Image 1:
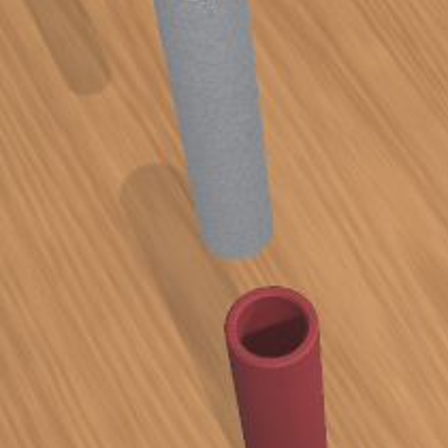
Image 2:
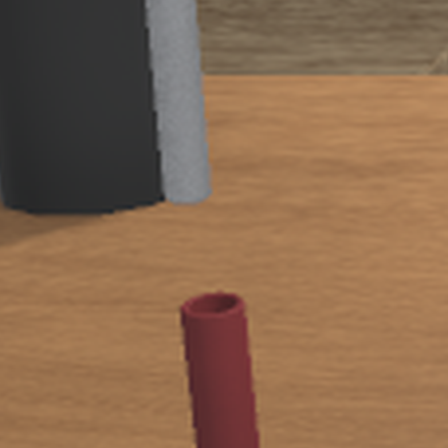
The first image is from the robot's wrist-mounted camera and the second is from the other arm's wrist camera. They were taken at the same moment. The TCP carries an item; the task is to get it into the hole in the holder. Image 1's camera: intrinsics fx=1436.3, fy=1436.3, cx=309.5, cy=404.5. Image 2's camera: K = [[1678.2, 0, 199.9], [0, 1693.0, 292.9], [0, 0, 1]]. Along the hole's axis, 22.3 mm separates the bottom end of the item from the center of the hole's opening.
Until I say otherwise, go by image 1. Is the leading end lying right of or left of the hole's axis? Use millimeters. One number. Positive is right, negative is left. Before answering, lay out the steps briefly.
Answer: Leading end at (237, 231), hole at (271, 325)
Gap along the axis ≈ 22.3 mm
Pushed straight in, it lands at (251, 324)
Its miss has a component of 19.6 px left
Scale that way ≈ 7.35 px/mm
Offset = 19.6 / 7.35 = 2.7 mm
Answer: -2.7
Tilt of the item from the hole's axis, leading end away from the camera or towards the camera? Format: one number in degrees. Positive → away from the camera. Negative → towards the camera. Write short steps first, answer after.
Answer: Leading end at (237, 231)
30 mm back along its center line: (213, 76)
If it were straight, that would be at (213, 67)
The difference has a component of 8.1 px towards the camera
At about 7.52 px/mm, that's 8.1 / 7.52 = 1.1 mm
Its upper end leans asin(1.1 / 30) = 2° that way, so its leading end points away from the camera
Answer: 2
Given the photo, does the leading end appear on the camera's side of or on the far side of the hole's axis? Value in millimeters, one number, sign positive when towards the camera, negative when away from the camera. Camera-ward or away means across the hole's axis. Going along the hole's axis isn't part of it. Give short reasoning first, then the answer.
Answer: Image 1: leading end at (237, 231), hole at (271, 325)
Image 2: leading end at (188, 198), hole at (212, 303)
Let g be the gap along the axis, d the offset away from image 1's camera, and s the offset to the right in image 1
s ≈ -2.7 mm
In image 1 it looks 11.8 mm out along the axis: 0.51 g + 0.86 d + 0.01 s = 11.8
In image 2 it looks 20.3 mm out along the axis: 0.93 g + 0.26 d + 0.25 s = 20.3
Solving: g = 22.4 mm, d = 0.5 mm
Answer: -0.5
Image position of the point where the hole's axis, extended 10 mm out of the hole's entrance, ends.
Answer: (266, 285)
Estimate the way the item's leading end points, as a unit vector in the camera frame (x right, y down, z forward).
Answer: [0.04, 0.43, 0.90]
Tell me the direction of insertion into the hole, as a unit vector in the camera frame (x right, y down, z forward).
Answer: [0.04, 0.46, 0.89]
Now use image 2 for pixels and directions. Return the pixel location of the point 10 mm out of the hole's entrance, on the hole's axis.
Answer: (206, 255)
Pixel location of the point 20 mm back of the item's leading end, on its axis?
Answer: (179, 96)
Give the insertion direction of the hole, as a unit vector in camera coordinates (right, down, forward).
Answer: [0.11, 0.93, 0.35]
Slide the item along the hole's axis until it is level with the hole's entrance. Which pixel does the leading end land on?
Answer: (200, 307)
